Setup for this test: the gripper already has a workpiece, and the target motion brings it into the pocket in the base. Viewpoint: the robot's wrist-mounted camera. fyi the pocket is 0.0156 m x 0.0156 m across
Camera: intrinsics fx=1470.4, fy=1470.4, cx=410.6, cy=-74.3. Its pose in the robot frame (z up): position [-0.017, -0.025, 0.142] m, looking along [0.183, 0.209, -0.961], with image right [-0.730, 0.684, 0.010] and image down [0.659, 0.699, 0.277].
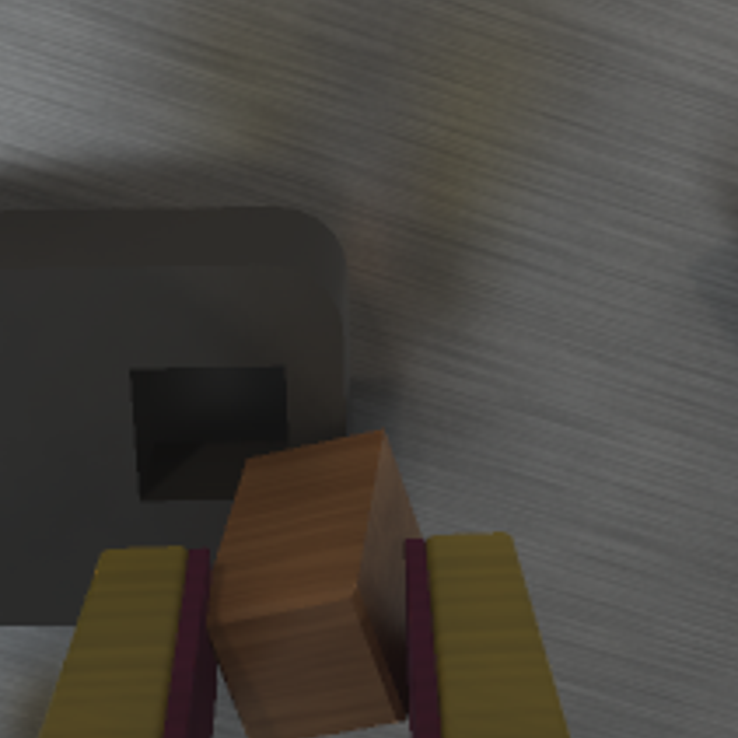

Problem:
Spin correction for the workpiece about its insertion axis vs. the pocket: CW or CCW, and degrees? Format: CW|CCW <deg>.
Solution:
CW 17
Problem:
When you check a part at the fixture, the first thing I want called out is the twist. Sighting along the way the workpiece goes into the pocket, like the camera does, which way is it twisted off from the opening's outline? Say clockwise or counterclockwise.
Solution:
counterclockwise
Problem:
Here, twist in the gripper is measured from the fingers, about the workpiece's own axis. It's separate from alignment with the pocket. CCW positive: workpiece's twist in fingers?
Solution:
+16°
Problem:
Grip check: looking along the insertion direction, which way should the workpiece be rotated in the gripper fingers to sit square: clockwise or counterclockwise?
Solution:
Clockwise
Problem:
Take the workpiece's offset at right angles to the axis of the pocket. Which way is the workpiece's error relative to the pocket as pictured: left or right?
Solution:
Right
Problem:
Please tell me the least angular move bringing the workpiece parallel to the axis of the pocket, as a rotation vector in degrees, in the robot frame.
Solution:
[-4, -4, 0]
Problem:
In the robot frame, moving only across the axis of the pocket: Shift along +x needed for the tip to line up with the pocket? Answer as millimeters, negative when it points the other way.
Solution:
5
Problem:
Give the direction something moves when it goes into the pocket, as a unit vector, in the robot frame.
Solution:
[0.00, 0.00, -1.00]
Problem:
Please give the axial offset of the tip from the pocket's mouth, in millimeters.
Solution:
1 mm
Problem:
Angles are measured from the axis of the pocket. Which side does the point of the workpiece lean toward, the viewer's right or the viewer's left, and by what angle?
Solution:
The viewer's right, 6°
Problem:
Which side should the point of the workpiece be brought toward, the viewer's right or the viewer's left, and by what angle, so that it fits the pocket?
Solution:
The viewer's left, 6°
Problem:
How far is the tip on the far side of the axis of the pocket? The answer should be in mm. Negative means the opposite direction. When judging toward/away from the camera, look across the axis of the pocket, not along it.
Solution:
5
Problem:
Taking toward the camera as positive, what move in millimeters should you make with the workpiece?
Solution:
5 mm
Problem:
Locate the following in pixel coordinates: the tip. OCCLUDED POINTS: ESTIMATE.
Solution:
x=338, y=499
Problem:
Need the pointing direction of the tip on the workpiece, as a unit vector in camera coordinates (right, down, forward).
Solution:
[0.09, -0.27, 0.96]
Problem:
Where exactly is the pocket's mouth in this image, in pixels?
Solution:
x=211, y=434
